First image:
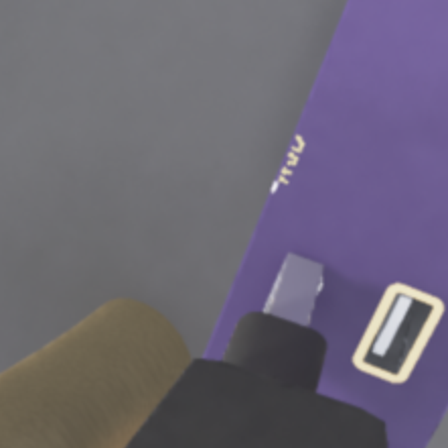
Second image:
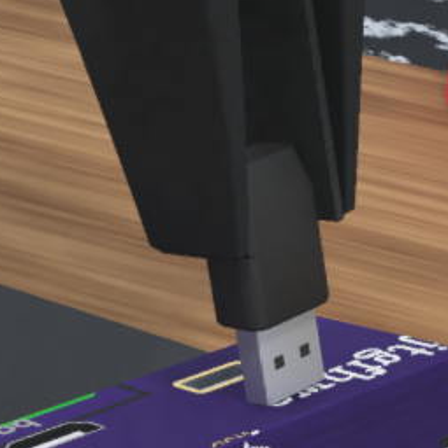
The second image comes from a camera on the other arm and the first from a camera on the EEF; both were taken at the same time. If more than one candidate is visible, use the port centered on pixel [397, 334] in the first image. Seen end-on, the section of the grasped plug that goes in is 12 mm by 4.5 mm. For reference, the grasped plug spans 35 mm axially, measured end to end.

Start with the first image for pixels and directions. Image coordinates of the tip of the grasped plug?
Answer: (290, 297)
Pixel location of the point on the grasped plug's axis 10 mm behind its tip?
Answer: (269, 360)
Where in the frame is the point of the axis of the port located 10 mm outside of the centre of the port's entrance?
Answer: (380, 403)
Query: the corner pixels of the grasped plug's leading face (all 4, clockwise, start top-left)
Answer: (289, 251), (325, 264), (291, 341), (255, 329)
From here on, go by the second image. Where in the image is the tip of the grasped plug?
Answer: (286, 391)
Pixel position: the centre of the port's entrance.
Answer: (219, 377)
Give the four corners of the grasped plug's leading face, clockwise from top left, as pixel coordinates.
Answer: (246, 402), (303, 374), (326, 379), (268, 408)
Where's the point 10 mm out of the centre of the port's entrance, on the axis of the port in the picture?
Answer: (215, 313)
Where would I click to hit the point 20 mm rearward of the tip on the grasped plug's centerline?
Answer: (265, 259)
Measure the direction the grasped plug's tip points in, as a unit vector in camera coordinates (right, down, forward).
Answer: [0.18, 0.96, 0.20]
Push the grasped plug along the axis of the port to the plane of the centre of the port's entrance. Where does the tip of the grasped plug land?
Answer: (286, 395)
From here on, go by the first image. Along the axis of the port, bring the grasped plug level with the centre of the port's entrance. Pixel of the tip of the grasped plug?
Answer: (291, 292)
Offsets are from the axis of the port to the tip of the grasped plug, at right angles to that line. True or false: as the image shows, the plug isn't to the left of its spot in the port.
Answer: False
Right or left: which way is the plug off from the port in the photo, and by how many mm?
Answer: Left, 13.4 mm
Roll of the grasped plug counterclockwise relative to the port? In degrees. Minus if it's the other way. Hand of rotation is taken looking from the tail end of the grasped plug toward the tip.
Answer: 0
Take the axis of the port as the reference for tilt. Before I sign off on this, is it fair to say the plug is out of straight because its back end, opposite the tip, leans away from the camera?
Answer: No
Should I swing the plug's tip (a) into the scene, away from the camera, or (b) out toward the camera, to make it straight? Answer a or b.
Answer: b
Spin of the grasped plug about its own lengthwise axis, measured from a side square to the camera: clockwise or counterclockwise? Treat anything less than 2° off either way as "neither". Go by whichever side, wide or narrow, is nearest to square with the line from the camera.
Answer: clockwise
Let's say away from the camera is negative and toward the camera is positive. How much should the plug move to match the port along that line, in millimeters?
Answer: -1.3 mm
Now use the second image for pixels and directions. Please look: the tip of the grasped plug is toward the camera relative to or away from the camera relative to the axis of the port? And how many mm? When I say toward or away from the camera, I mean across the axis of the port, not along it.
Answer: 9.5 mm toward
